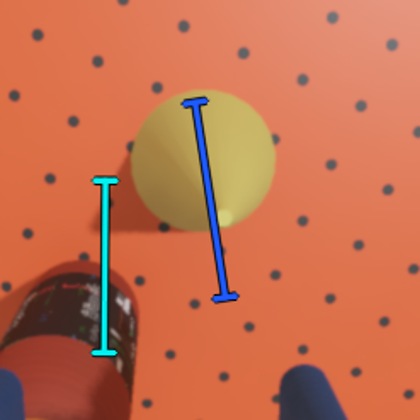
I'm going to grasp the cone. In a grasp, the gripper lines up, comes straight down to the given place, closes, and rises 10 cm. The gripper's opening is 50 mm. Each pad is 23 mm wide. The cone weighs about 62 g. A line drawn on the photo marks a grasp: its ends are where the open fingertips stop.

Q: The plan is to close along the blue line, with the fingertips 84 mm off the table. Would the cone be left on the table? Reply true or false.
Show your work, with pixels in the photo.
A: Open fingertips: (195, 102) and (225, 297)
Way in: clear.
The fingers overlap it by 3 mm from their tips.
Width at the pads: 5 mm
Once gripped, the pads press on it about 15° from head-on.
Weight: about 62 g
Center of mass: (206, 173), 0 mm horizontally from the middle of where it's gripped
The pads can hold that.
Answer: false
